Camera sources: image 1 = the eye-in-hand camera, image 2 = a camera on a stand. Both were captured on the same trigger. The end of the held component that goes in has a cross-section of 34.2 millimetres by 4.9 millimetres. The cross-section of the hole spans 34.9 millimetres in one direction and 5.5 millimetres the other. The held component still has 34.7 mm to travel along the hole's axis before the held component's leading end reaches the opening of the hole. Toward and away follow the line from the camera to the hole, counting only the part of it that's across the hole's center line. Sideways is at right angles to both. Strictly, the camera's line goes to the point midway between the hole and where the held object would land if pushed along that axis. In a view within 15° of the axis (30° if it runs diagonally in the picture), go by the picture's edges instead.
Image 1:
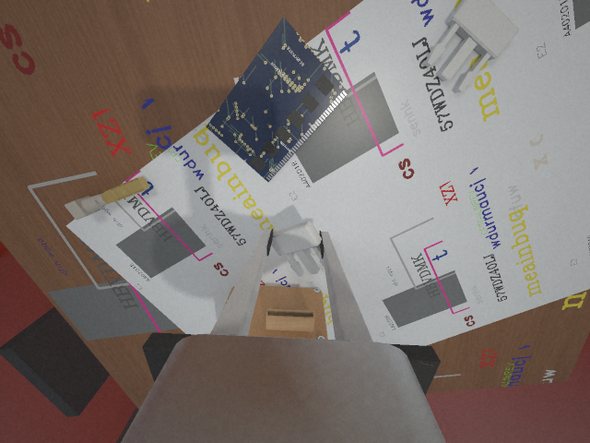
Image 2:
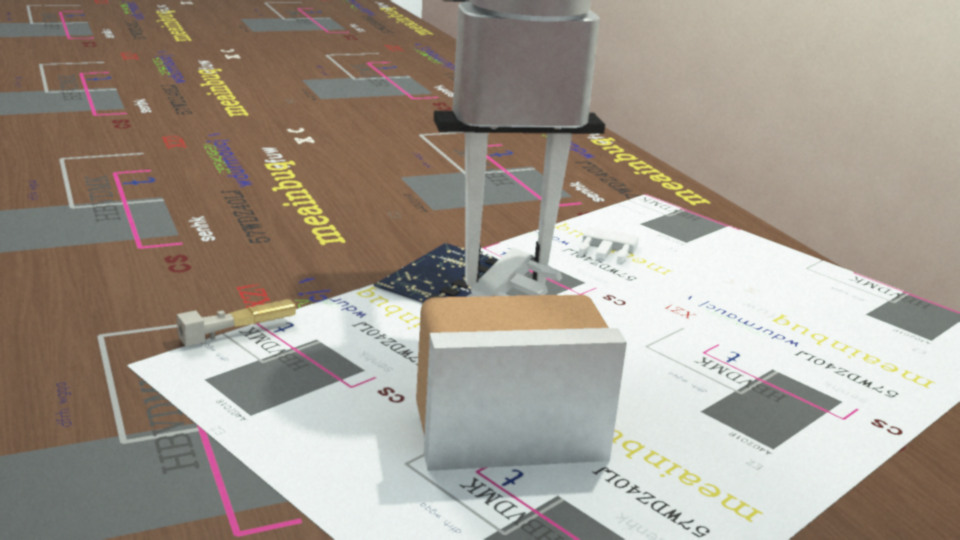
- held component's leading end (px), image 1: [315, 272]
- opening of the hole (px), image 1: [290, 313]
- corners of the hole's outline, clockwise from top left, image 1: [268, 309], [313, 311], [313, 317], [267, 315]
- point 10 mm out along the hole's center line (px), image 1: [290, 303]
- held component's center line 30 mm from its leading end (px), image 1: [294, 240]
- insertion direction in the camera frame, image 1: [-0.04, 0.91, 0.41]
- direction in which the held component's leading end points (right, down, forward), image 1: [0.52, 0.80, 0.29]
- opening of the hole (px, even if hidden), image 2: [528, 311]
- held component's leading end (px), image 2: [543, 292]
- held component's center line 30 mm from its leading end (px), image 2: [504, 275]
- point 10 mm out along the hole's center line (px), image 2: [524, 302]
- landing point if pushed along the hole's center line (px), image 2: [559, 322]
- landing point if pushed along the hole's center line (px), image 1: [312, 308]

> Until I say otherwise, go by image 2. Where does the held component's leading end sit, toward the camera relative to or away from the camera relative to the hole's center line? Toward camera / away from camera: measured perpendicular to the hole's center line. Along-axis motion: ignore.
away

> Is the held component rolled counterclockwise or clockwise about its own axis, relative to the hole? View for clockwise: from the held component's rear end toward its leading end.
clockwise

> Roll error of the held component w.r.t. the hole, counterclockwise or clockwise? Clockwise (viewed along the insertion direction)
clockwise

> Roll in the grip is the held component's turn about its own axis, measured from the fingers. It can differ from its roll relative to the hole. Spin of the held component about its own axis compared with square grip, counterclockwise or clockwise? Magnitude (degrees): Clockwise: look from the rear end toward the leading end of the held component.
clockwise, 29°

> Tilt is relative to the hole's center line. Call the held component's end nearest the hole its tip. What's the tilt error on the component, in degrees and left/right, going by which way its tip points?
31° right

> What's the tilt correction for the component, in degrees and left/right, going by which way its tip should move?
31° left
